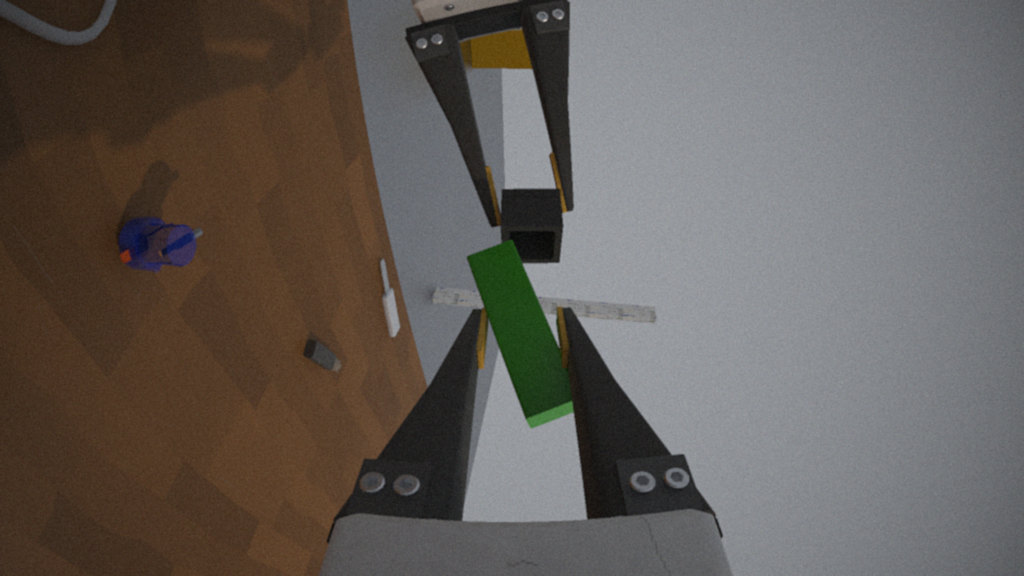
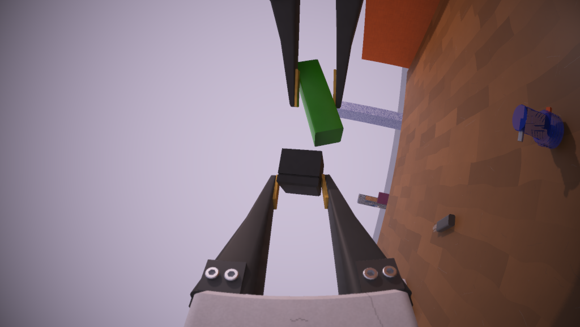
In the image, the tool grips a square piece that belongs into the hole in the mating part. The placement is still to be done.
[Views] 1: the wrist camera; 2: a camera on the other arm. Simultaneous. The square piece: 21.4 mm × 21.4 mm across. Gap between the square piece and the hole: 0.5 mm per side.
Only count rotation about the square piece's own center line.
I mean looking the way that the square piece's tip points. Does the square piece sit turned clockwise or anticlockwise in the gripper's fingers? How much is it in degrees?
6° anticlockwise
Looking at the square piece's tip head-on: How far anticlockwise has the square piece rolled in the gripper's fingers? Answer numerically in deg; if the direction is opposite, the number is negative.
-6
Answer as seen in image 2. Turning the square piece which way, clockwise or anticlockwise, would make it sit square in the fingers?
anticlockwise
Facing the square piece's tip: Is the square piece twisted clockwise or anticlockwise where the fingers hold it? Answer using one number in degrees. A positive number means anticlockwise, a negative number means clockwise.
-6
